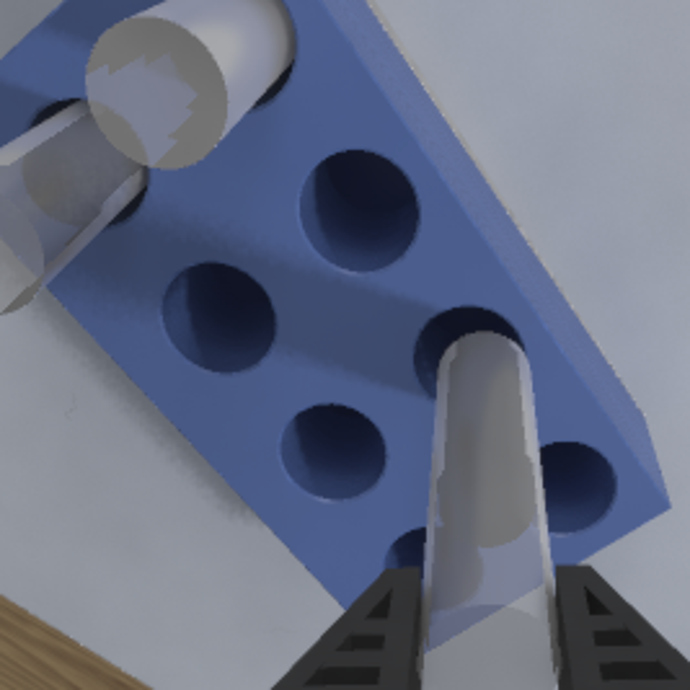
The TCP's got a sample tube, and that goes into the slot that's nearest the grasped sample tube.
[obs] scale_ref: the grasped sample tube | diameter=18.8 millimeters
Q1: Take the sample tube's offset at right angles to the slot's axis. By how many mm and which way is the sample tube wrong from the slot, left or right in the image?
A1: 3.2 mm right
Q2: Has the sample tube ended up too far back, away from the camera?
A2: Yes
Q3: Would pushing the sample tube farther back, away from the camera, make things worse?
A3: Yes
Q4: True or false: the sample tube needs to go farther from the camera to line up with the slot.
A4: False
